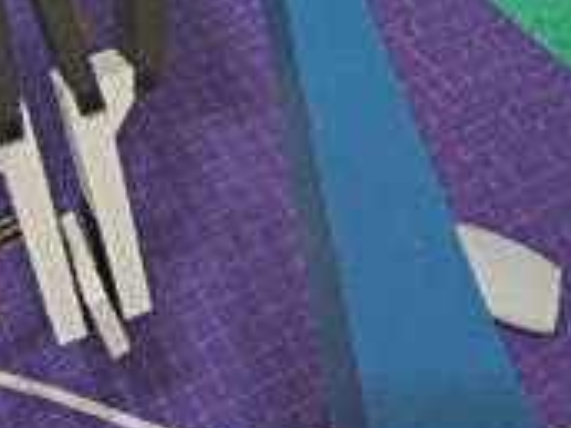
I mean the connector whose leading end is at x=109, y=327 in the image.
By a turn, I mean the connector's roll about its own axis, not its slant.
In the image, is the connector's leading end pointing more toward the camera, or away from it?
Toward
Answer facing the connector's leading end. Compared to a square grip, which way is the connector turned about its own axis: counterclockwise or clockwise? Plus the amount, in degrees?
Counterclockwise, 9.7 degrees
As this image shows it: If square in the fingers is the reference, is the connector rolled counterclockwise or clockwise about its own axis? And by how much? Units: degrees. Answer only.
Counterclockwise, 9.7 degrees
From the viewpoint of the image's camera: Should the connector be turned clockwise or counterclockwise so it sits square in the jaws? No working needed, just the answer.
Clockwise
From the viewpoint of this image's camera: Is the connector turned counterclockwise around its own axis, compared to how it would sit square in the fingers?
Yes
